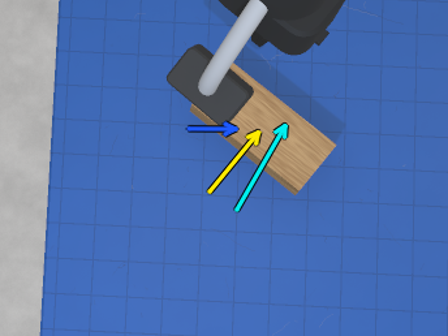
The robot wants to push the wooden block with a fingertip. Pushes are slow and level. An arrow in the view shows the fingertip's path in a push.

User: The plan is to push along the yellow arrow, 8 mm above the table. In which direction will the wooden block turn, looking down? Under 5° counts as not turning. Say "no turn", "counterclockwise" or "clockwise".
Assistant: no turn
